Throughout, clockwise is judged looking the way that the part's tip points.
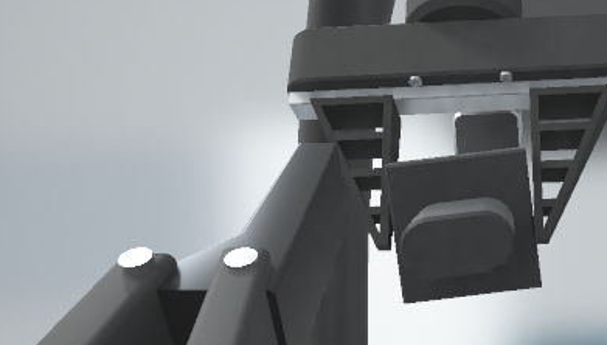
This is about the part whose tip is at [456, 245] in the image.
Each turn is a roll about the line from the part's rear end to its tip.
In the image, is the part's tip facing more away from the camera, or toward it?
Toward
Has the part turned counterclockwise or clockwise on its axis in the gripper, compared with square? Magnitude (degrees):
Clockwise, 4.2°
